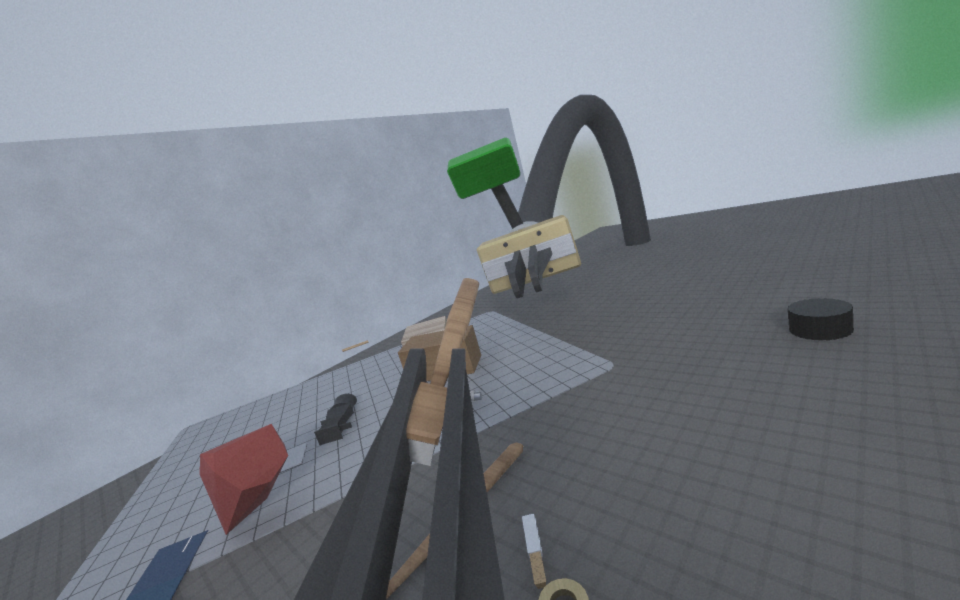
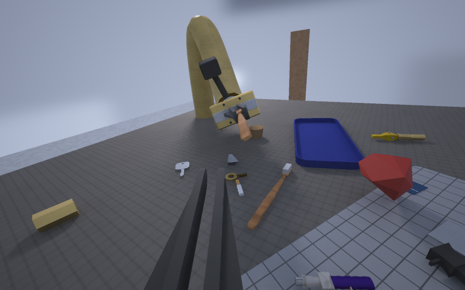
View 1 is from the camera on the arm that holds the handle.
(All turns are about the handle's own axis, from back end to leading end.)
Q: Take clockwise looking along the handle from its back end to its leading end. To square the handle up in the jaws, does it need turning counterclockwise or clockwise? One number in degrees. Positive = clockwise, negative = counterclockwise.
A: -12

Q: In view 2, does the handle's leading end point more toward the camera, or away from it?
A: toward
